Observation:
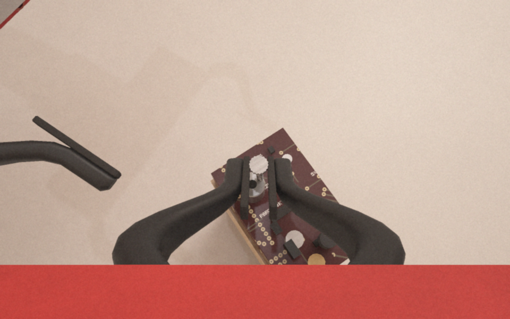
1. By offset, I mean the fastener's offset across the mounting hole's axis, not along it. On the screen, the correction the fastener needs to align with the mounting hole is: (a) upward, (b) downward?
(b) downward

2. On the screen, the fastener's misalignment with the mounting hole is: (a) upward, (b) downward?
(a) upward

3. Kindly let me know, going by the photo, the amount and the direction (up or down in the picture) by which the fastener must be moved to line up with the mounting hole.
Down, 2.5 mm

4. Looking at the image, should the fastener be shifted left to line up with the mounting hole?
Yes

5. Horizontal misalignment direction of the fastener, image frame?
right
